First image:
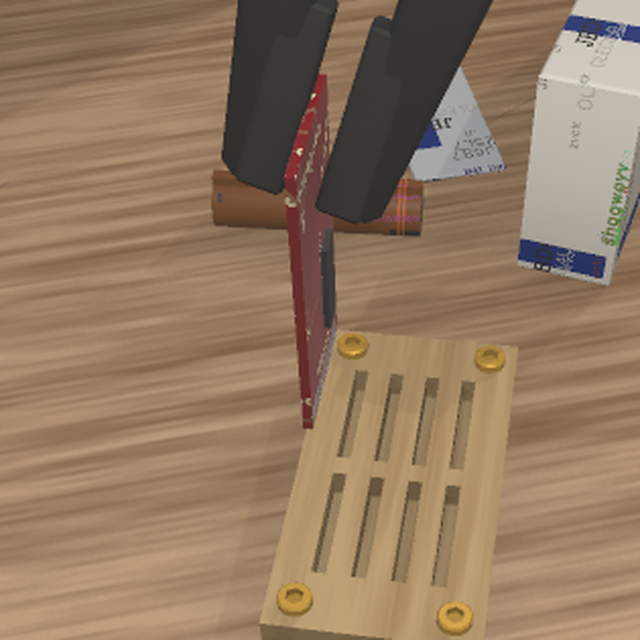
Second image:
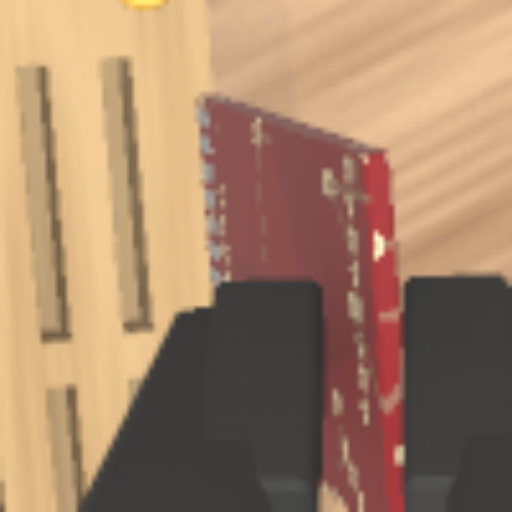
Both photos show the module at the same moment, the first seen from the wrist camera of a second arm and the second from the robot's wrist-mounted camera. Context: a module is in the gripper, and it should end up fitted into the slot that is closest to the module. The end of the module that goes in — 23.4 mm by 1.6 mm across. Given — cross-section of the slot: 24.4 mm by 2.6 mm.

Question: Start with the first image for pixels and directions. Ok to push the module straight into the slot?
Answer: Yes. It's lined up and straight, so push it straight in.
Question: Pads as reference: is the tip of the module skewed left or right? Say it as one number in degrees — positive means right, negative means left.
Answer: 17
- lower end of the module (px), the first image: [320, 378]
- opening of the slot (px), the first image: [329, 520]
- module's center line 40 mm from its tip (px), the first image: [308, 165]
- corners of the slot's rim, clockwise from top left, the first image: [333, 472], [346, 473], [325, 572], [311, 571]
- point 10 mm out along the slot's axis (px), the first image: [327, 486]
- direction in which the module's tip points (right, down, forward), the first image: [0.02, 0.57, 0.82]
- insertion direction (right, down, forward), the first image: [0.02, 0.57, 0.82]
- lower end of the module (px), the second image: [218, 250]
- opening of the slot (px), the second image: [127, 196]
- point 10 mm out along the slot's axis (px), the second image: [149, 209]
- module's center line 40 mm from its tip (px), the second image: [361, 334]
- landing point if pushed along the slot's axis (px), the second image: [127, 196]
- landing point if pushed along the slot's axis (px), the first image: [329, 520]
